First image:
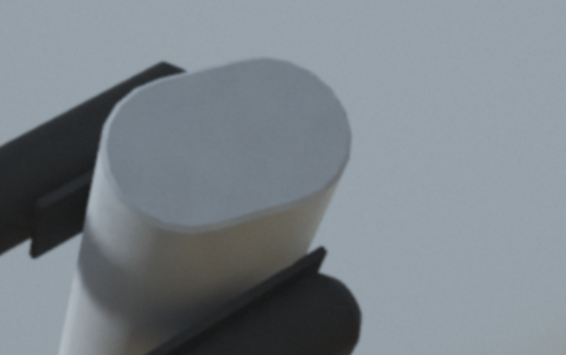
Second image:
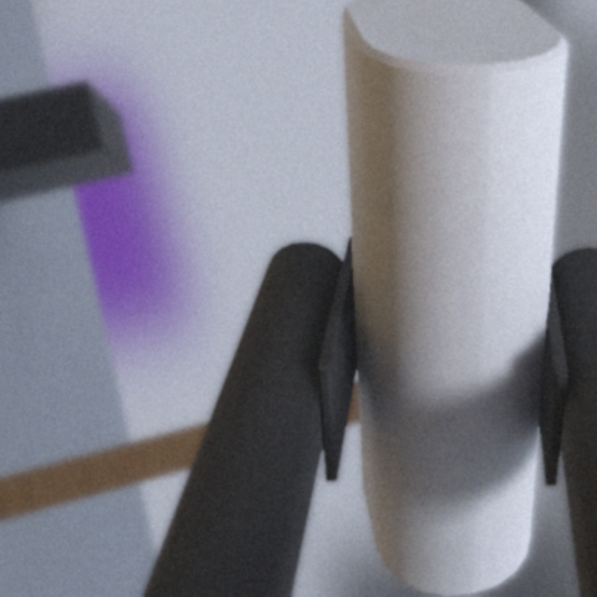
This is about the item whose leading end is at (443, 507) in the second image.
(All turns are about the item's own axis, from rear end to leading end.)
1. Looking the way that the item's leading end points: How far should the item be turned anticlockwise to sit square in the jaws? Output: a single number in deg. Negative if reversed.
-15
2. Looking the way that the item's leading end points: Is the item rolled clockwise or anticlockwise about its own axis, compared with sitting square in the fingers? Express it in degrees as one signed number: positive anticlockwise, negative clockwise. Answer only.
15
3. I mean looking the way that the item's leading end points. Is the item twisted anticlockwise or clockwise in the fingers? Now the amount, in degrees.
anticlockwise, 15 degrees
